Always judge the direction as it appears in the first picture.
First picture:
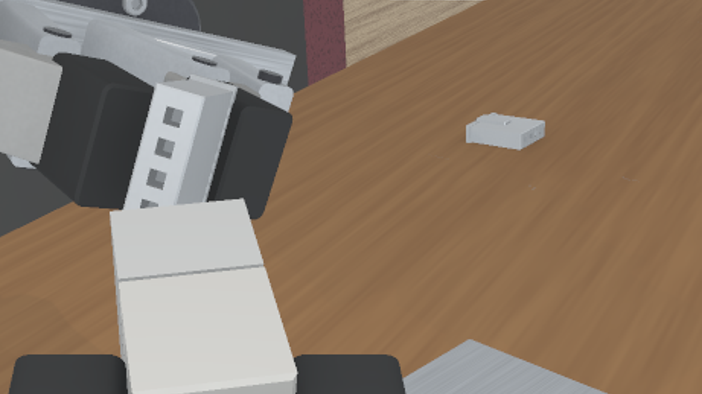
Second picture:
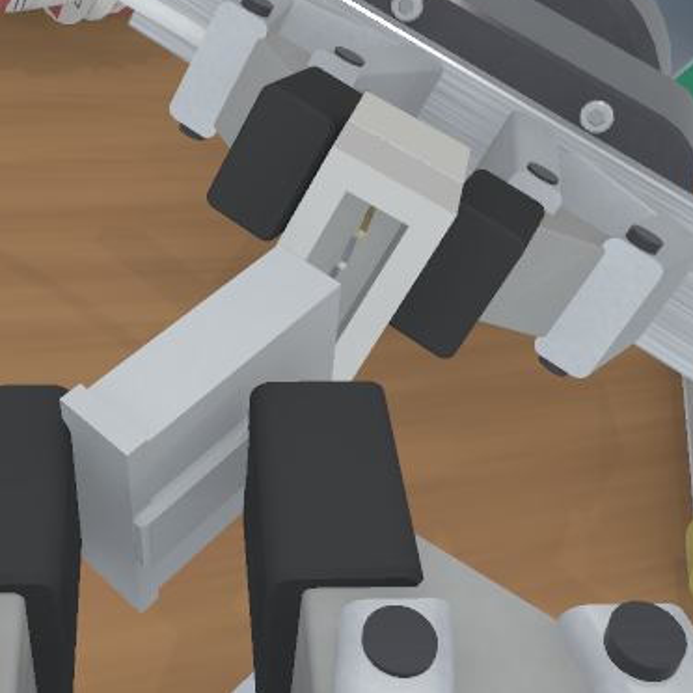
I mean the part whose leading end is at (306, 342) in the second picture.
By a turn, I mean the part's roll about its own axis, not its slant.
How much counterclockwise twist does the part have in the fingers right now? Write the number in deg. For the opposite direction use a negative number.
-2
